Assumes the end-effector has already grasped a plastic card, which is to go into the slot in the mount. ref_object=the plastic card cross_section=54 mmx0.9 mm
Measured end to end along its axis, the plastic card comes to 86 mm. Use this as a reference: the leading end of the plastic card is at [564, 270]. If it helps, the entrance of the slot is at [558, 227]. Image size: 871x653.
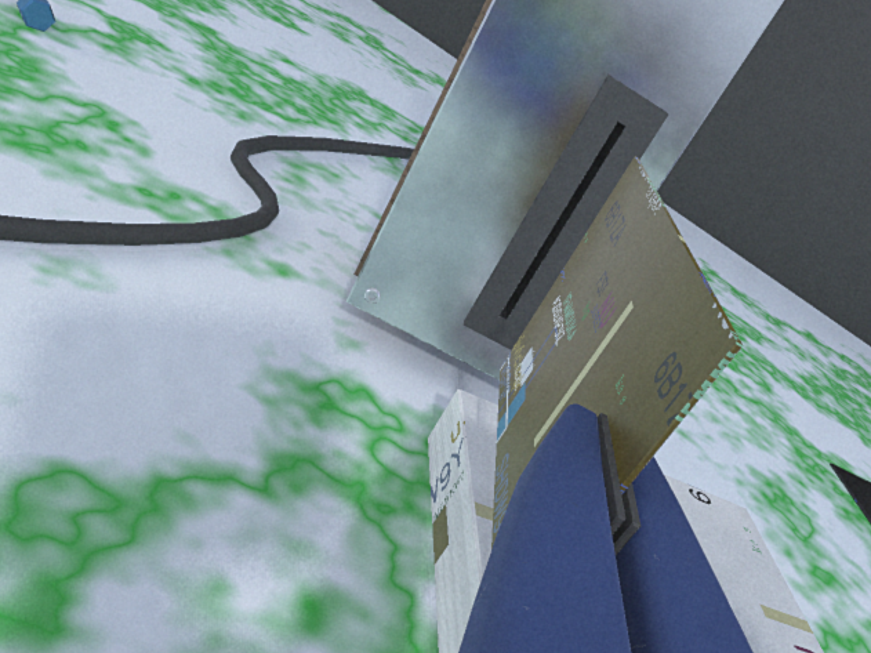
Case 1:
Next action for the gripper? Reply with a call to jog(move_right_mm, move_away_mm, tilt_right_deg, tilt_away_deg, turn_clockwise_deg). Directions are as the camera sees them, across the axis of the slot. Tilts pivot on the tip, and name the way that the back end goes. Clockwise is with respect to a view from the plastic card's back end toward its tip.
jog(0.0, -0.1, 0, 0, 0)

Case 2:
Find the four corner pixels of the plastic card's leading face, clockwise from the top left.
[630, 162], [634, 164], [506, 364], [503, 363]

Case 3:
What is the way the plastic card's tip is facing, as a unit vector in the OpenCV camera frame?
[0.02, -0.54, 0.84]

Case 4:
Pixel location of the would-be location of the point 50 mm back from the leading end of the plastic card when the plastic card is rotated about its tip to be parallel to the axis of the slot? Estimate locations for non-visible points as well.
[578, 381]

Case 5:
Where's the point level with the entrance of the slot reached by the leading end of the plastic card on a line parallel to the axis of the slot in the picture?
[558, 228]
